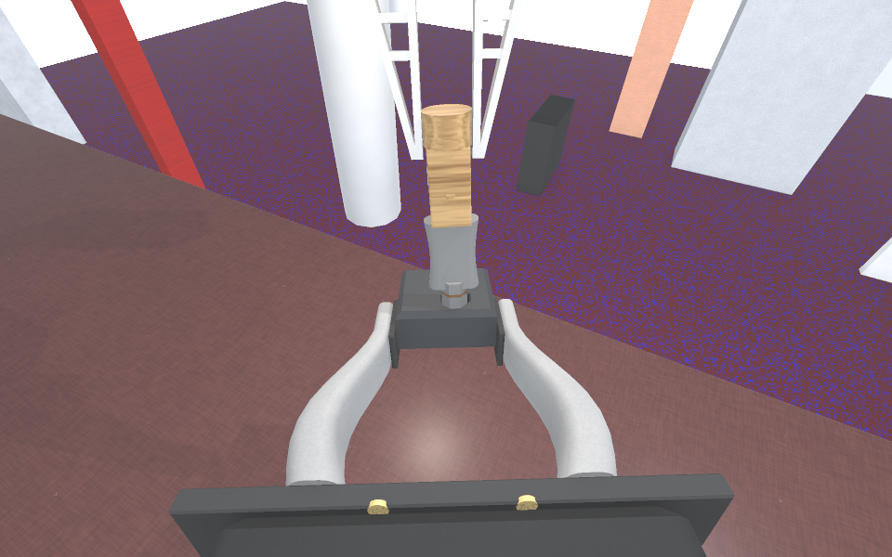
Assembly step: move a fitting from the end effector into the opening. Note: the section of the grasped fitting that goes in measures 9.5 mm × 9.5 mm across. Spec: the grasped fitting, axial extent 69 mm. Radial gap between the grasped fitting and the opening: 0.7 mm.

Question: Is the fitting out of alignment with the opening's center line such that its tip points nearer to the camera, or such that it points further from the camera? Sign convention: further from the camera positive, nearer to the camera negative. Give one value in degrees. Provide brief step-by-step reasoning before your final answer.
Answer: If it were straight, the fitting would be seen about 55° from end-on
It's seen about 52° from end-on
Its tail end leans 55 - 52 = 3° nearer to the camera, so its tip points further from the camera
Final answer: 3
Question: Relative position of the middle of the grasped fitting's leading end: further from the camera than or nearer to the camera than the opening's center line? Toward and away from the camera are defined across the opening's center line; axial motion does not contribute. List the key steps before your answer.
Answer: Tip at (454, 301), opening at (455, 297)
Gap along the axis ≈ 1.1 mm
Pushed straight in, it lands at (454, 303)
Its miss has a component of 5.7 px nearer to the camera
Scale that way ≈ 1.47 px/mm
Offset = 5.7 / 1.47 = 3.9 mm
Final answer: nearer
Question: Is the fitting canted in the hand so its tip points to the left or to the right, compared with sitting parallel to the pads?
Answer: right
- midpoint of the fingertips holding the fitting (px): (447, 156)
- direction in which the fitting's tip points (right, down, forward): [0.05, 0.82, 0.58]
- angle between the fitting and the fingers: 4°
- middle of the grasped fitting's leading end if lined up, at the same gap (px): (455, 295)
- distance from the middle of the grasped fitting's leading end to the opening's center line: 3.9 mm
